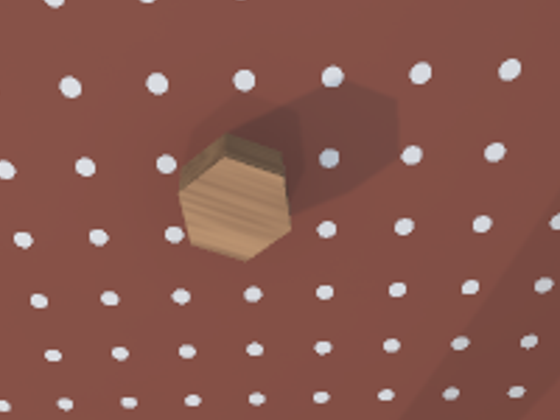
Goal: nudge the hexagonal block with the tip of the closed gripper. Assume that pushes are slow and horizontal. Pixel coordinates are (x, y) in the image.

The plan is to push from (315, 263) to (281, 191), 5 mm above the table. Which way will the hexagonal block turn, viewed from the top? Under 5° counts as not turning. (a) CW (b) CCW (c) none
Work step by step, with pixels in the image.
In the image, it goes mostly up.
The center of mass is at (235, 198). Projected to the push's height, it's at (236, 193).
The push's line passes right of the center of mass.
Pushing up, right of the center of mass, turns it counterclockwise.
Answer: b
